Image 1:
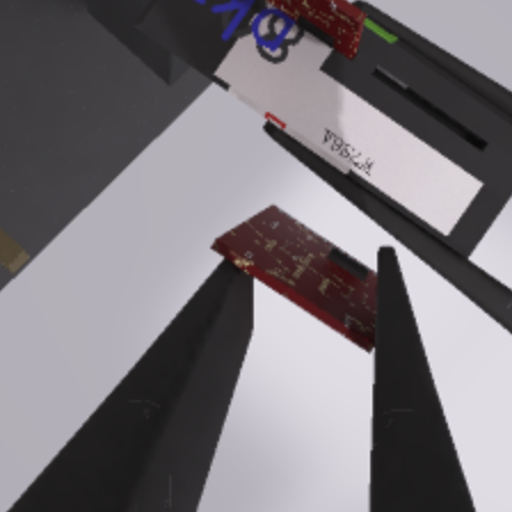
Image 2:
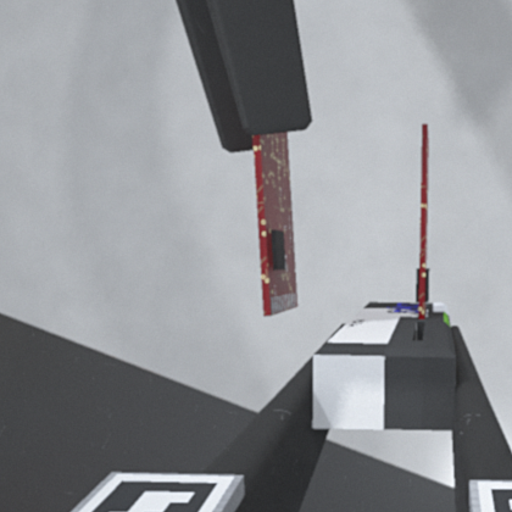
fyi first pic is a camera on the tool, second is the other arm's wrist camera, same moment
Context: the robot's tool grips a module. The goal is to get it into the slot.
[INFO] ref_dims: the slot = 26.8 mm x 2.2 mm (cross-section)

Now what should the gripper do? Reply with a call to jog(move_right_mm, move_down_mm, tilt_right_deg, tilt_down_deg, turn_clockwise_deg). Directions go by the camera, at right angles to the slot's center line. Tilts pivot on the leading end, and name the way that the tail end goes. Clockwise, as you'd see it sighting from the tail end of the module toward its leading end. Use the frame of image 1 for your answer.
jog(20.3, -26.4, 5, -2, 2)
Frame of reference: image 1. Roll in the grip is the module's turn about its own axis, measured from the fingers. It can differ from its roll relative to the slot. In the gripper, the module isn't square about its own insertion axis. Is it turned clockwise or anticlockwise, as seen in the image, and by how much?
clockwise, 31.6°
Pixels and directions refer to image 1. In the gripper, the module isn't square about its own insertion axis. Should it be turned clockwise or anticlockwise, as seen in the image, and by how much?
anticlockwise, 31.6°
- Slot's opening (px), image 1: x=430, y=108
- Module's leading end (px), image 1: x=327, y=244
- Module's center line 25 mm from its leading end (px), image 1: x=315, y=262
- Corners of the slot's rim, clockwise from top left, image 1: x=377, y=65, x=488, y=143, x=482, y=152, x=371, y=74
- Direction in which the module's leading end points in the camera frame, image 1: [0.06, -0.04, 1.00]
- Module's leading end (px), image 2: x=282, y=311
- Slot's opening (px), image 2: x=419, y=330
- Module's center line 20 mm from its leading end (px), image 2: x=277, y=228
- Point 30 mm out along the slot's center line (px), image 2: x=421, y=204
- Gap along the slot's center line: 3.6 mm
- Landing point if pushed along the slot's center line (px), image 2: x=282, y=326
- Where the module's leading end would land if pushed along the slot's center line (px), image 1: x=327, y=242
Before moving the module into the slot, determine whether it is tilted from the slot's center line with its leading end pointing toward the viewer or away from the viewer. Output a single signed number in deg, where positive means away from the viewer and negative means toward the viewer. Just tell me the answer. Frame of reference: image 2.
-3.2
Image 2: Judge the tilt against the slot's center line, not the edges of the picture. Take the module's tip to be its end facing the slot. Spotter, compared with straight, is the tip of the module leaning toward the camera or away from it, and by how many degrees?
Toward the camera, 3.2°
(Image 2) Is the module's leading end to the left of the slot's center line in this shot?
Yes
